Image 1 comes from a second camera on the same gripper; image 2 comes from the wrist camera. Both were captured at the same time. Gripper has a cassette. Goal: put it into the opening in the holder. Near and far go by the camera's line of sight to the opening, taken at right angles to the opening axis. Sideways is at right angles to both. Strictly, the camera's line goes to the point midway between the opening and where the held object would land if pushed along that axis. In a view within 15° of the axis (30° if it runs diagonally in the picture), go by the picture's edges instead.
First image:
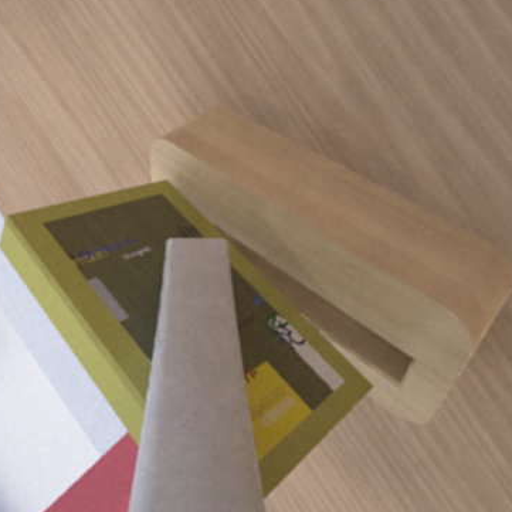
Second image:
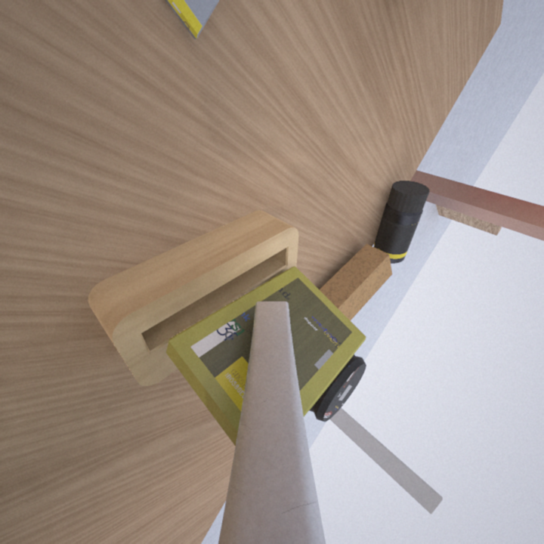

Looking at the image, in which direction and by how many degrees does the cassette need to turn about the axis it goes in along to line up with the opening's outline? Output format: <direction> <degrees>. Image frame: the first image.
counterclockwise 11

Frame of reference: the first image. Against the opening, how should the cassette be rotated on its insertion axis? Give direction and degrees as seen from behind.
Anticlockwise 11°

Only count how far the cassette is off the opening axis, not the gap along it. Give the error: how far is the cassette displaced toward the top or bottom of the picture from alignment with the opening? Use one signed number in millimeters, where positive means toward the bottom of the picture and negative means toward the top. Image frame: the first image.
-2.4 mm

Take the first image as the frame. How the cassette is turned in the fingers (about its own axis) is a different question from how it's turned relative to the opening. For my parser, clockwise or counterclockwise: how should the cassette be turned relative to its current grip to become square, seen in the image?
counterclockwise

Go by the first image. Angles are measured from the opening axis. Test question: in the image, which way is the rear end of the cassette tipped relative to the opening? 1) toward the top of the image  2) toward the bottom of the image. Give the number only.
1

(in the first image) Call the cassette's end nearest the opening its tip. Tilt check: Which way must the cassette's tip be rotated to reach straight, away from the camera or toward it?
The tip must be rotated 18° toward the camera.

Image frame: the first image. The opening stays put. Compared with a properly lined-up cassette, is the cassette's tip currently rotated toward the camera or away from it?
The tip is rotated 18° away from the camera.
